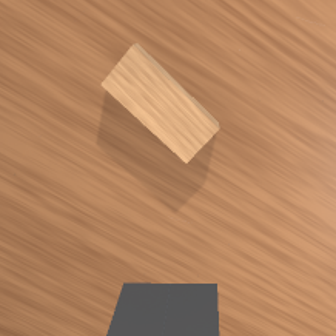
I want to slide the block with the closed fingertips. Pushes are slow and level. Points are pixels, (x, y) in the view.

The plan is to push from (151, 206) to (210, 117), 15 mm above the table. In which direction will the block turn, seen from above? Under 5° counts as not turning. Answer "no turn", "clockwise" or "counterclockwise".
counterclockwise

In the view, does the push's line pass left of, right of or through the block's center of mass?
Right of it

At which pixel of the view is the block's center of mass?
(162, 104)

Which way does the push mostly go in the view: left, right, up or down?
up
